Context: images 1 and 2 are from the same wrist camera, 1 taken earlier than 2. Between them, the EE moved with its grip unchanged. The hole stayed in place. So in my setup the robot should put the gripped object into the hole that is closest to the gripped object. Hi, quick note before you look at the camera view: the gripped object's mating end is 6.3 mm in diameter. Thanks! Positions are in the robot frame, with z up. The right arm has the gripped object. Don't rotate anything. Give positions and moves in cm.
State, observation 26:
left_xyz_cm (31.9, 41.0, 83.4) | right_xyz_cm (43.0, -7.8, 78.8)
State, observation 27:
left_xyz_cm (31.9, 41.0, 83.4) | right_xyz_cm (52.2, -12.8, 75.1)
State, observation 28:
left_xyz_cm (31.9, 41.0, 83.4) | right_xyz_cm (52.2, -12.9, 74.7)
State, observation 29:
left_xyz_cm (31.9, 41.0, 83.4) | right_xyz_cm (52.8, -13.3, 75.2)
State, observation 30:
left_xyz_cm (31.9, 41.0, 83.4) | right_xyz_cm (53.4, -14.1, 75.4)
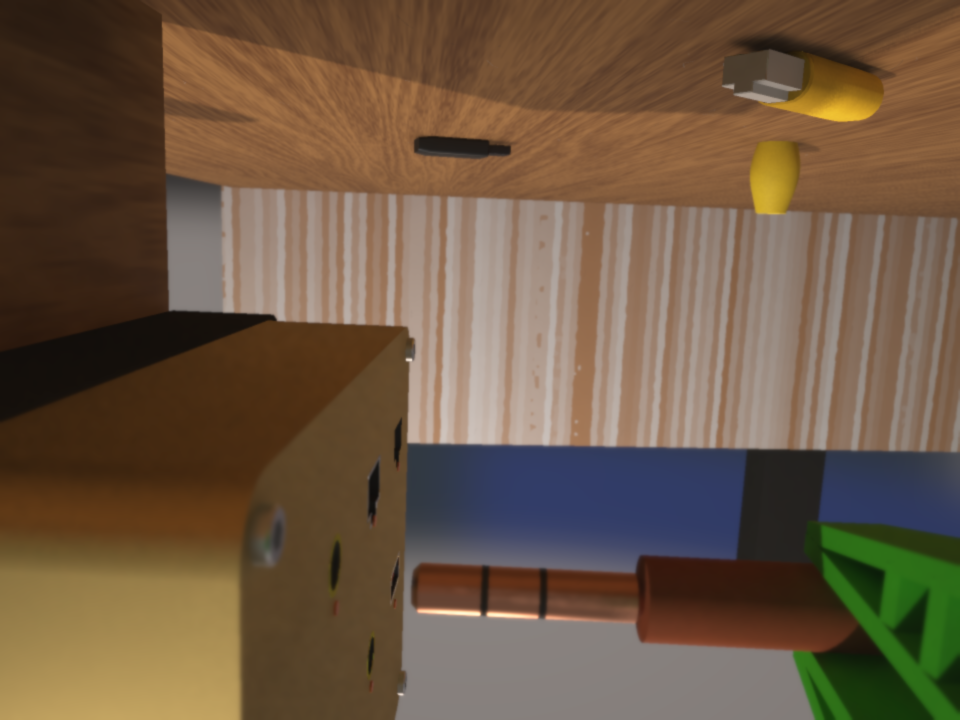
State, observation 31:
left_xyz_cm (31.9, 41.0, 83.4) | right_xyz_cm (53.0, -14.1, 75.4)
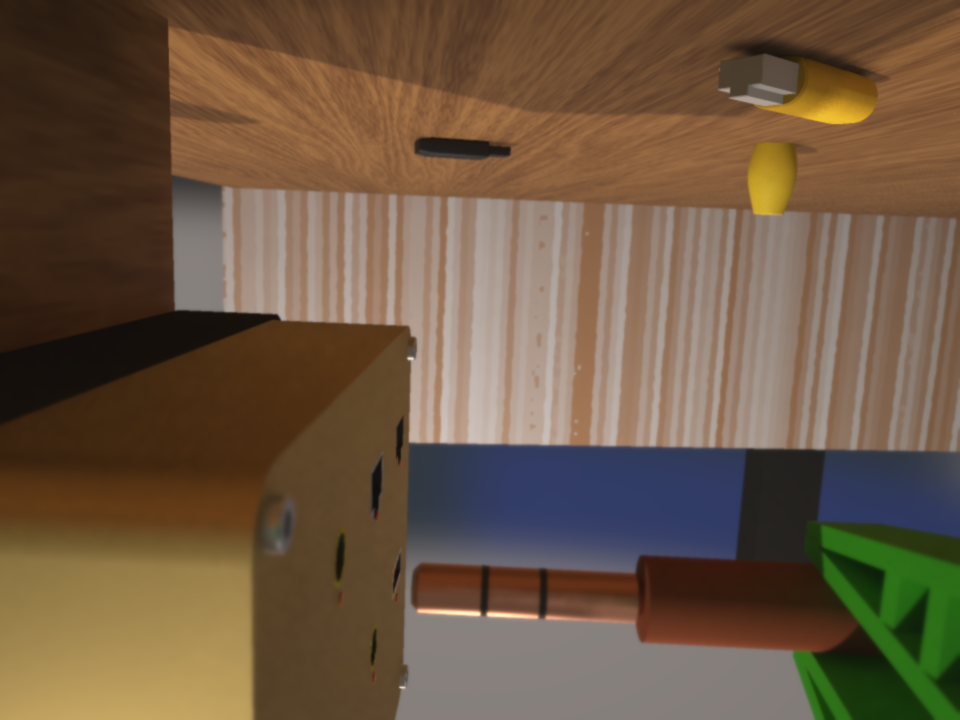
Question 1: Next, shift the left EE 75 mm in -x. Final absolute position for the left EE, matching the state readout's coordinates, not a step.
(24.4, 41.0, 83.4)
